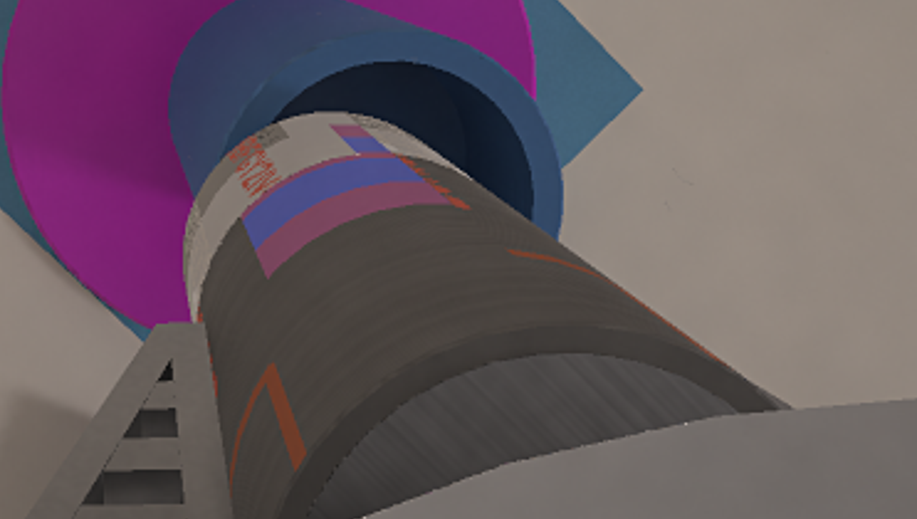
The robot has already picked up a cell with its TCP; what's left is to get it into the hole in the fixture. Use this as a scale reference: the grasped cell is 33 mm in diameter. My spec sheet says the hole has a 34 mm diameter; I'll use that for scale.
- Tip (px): (328, 255)
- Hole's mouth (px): (388, 206)
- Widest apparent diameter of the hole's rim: 295 px
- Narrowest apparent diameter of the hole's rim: 282 px
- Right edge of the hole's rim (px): (533, 205)
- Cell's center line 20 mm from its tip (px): (371, 324)
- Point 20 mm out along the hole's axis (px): (448, 266)
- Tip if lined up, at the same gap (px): (395, 213)
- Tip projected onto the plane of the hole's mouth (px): (322, 247)
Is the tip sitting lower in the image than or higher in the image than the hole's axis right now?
Lower
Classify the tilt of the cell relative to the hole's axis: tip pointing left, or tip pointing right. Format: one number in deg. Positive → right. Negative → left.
1.5
